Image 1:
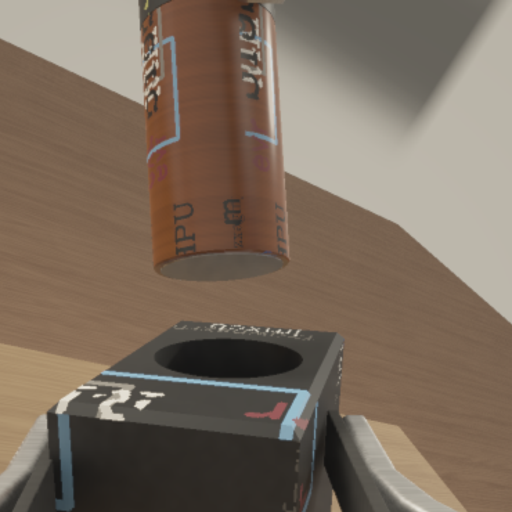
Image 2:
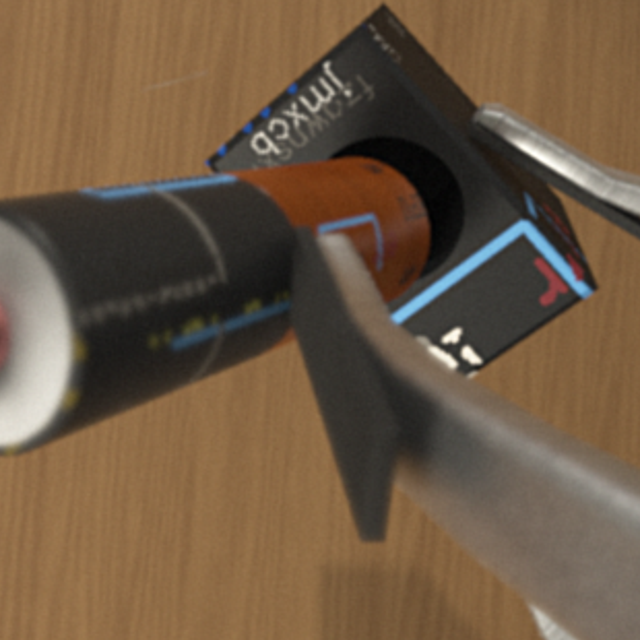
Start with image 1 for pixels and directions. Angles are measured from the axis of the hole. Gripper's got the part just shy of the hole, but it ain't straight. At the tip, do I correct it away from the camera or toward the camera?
Away

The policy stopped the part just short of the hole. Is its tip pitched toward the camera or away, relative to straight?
Its tip is pitched toward the camera.

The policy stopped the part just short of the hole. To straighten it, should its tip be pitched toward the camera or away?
Its tip should be pitched away from the camera.

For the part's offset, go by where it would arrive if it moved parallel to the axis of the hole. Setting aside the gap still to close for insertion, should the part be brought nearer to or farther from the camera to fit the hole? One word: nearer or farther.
nearer

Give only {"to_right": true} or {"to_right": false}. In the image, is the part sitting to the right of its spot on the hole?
{"to_right": false}

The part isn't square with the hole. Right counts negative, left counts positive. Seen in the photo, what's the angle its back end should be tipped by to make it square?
-4°

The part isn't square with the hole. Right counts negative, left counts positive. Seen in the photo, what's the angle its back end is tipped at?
4°

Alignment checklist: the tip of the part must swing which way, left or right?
left
